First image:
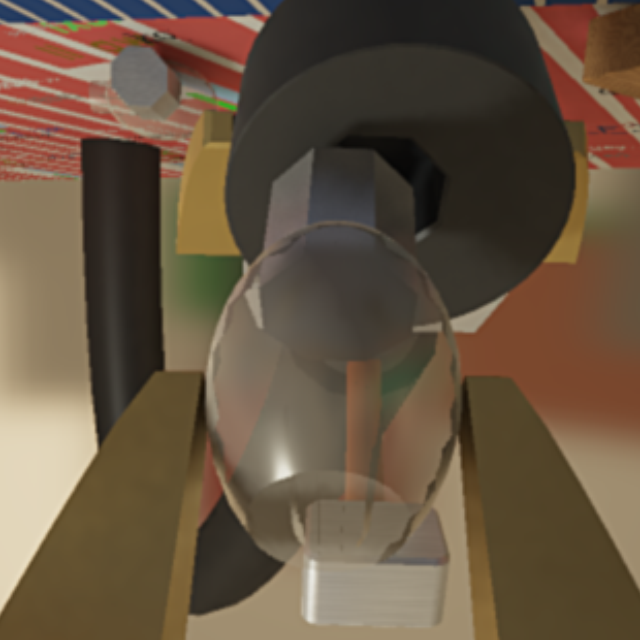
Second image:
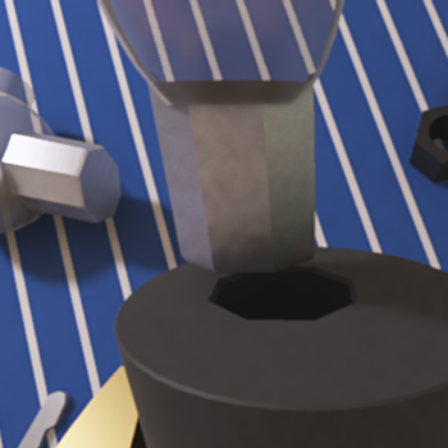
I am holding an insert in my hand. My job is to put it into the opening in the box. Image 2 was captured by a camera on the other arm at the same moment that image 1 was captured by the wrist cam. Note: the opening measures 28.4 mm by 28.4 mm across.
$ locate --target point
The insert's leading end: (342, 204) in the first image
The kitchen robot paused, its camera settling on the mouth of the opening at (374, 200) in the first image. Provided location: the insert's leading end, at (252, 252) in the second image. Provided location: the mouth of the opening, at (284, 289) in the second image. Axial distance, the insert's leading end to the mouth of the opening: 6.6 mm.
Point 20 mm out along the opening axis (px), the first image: (377, 267)
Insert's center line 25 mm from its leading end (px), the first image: (338, 295)
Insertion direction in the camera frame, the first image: [0.00, -0.82, 0.58]
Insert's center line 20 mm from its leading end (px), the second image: (241, 144)
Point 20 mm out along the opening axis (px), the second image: (281, 187)
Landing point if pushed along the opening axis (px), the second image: (254, 282)
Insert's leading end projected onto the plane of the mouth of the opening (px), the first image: (342, 183)
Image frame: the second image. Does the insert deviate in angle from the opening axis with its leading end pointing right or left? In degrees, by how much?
1.4 degrees right
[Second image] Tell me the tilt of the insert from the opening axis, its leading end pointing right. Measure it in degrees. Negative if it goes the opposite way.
1.4
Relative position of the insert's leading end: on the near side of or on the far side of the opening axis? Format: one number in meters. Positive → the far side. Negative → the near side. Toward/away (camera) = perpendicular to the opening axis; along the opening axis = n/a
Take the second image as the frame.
0.0048
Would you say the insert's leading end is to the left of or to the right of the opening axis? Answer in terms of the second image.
Left
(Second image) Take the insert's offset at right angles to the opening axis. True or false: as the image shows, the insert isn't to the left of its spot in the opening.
False
